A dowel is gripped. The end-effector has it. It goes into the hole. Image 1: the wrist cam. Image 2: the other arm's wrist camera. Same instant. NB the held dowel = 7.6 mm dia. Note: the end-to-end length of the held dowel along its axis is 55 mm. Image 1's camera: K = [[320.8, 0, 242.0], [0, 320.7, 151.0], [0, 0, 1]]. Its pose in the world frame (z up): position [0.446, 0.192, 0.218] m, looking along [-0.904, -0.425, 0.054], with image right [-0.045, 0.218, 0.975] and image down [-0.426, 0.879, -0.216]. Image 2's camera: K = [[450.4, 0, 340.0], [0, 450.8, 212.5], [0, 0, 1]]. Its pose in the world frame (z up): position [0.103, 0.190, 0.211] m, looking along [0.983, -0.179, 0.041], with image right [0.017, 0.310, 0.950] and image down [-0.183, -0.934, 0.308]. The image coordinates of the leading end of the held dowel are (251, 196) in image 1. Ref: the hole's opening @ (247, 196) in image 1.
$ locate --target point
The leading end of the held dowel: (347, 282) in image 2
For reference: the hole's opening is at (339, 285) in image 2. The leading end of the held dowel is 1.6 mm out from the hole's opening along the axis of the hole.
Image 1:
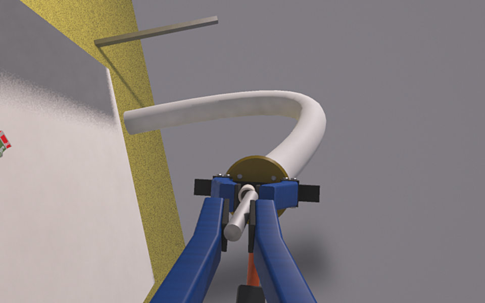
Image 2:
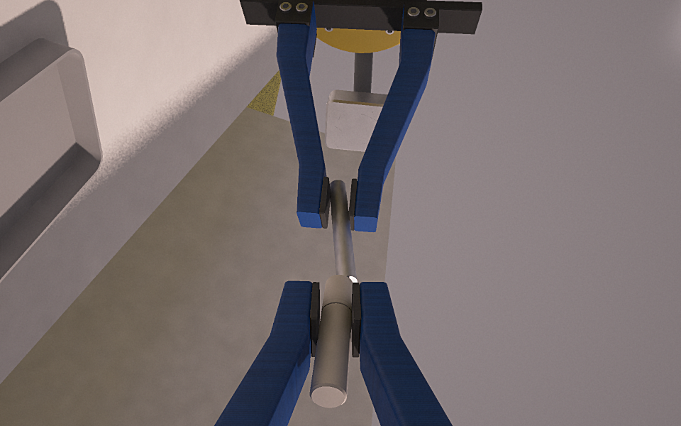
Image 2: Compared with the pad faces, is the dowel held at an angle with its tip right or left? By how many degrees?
right, 10°
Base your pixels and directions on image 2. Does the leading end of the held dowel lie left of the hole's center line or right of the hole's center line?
right
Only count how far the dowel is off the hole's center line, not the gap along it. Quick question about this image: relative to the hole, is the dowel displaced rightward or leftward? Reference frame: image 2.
It's displaced rightward.
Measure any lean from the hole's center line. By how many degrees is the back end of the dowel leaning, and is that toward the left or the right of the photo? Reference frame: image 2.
9°, toward the left.
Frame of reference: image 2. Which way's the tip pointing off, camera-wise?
Away from the camera.
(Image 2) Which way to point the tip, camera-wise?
Toward the camera.
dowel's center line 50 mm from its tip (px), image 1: (235, 228)
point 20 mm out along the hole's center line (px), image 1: (246, 198)
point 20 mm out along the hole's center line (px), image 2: (342, 252)
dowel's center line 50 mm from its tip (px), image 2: (338, 193)
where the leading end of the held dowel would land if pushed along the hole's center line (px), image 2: (346, 285)
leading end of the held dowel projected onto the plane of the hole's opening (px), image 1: (251, 196)
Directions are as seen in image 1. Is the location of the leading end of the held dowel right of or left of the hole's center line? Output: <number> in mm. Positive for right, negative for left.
2.7
